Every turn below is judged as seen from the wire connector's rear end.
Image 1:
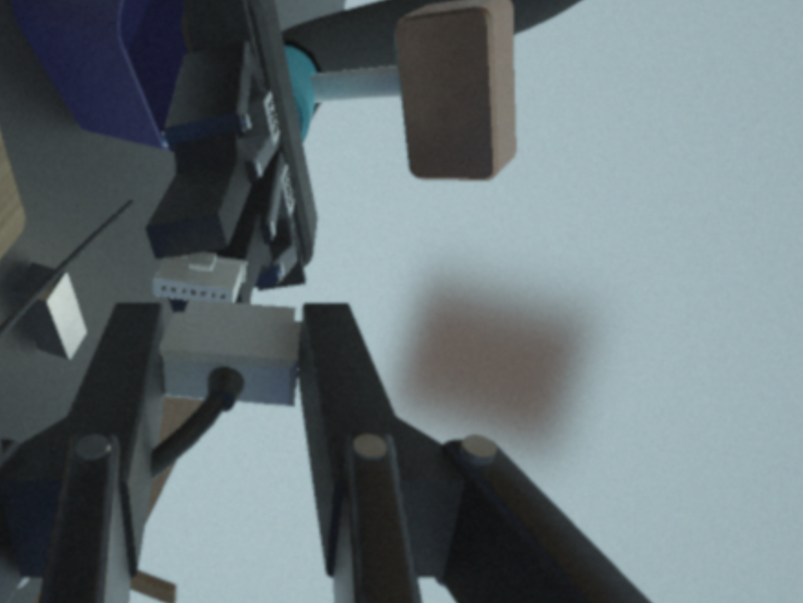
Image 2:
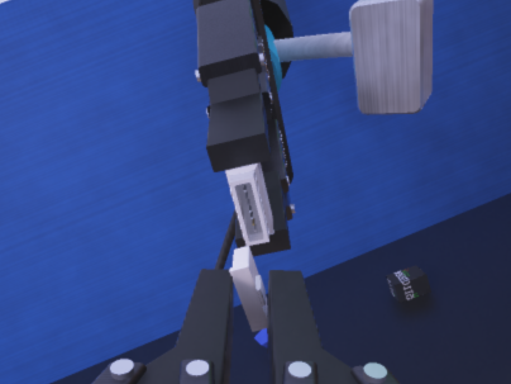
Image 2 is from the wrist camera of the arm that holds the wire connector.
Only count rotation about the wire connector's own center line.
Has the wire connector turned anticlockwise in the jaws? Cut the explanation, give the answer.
yes
